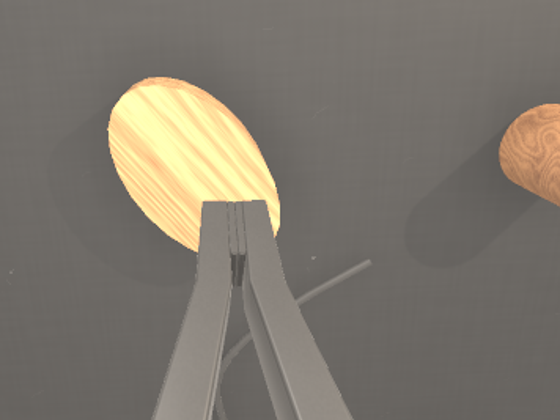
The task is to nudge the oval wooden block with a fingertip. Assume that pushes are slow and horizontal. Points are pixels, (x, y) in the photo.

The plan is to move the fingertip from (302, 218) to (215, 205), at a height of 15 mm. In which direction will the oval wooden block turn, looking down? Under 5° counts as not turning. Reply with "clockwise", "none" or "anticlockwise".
clockwise
